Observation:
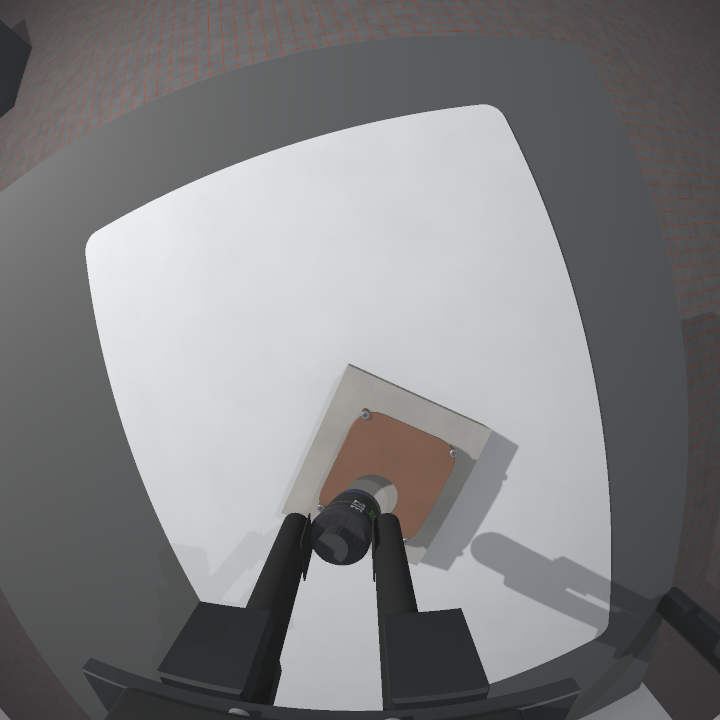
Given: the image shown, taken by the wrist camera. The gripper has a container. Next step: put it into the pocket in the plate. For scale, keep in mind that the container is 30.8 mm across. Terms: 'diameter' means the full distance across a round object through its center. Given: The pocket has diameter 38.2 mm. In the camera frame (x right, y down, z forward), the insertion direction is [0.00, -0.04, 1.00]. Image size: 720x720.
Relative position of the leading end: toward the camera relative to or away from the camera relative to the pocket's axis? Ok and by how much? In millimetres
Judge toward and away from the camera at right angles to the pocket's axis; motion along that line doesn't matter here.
10.5 mm toward
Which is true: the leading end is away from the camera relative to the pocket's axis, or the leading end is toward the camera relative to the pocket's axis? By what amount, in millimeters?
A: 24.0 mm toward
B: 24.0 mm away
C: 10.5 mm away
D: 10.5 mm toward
D
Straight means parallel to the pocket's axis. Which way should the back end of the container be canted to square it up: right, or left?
It should be canted right.
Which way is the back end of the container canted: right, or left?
It's canted left.
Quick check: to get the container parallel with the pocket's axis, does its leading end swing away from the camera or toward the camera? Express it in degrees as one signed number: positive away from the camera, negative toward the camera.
-9
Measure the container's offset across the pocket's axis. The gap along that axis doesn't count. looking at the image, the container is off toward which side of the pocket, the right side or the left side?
the left side
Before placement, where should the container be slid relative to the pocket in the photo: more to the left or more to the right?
It should be slid more to the right.
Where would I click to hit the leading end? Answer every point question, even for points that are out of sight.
(356, 512)
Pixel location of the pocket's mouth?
(371, 499)
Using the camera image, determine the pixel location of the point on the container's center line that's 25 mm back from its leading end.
(347, 525)
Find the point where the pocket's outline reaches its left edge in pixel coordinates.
(345, 499)
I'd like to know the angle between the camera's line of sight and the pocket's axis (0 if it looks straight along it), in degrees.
24
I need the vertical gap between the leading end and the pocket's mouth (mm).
43.7
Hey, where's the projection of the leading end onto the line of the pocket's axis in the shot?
(373, 527)
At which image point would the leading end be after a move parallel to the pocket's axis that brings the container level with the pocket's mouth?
(357, 486)
